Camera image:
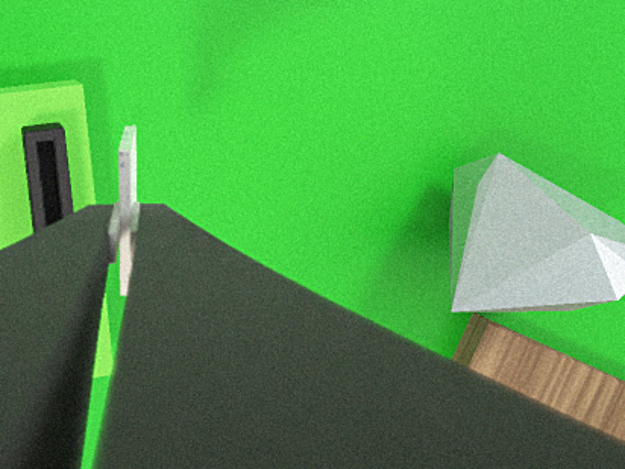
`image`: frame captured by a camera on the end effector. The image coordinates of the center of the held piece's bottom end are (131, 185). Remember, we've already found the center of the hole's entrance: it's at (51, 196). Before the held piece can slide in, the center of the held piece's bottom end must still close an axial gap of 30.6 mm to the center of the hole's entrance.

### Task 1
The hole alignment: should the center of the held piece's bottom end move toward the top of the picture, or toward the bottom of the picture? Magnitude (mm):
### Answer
down, 7.8 mm
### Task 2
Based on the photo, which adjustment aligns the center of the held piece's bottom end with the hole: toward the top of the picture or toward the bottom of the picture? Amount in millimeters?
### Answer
down, 7.8 mm
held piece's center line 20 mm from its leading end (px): (128, 207)
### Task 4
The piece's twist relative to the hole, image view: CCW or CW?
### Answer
CW
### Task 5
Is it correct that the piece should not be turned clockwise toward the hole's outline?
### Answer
Yes
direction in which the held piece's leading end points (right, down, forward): [0.01, -0.07, 1.00]
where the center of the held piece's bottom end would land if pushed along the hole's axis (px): (109, 161)
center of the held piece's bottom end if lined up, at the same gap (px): (64, 227)
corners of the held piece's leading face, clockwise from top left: (125, 125), (135, 125), (137, 245), (126, 245)
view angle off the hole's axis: 12°
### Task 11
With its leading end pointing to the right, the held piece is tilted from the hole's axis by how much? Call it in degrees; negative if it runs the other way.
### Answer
11
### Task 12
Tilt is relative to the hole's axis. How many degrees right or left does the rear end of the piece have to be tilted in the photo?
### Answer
11° right.
